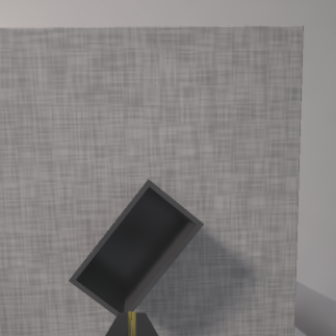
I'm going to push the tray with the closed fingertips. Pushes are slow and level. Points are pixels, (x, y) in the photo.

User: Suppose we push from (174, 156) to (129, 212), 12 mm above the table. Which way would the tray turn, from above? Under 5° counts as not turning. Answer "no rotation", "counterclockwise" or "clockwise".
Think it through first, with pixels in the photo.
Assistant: In the photo, it goes mostly down.
The center of mass is at (135, 245).
The push's line passes left of the center of mass.
Pushing down, left of the center of mass, turns it counterclockwise.
Answer: counterclockwise
